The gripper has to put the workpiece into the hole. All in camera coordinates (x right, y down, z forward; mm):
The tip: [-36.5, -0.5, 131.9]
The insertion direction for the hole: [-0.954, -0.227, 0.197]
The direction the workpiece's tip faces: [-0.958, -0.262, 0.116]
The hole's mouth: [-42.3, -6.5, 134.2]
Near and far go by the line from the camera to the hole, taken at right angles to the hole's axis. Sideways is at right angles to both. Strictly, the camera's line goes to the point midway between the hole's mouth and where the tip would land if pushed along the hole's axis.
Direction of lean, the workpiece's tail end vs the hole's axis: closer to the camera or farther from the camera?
farther

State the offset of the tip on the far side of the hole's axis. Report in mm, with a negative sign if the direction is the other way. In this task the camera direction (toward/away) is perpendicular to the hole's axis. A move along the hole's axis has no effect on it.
-0.7

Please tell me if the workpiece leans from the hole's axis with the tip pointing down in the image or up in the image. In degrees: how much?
2° up

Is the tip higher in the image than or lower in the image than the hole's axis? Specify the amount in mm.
4.5 mm lower
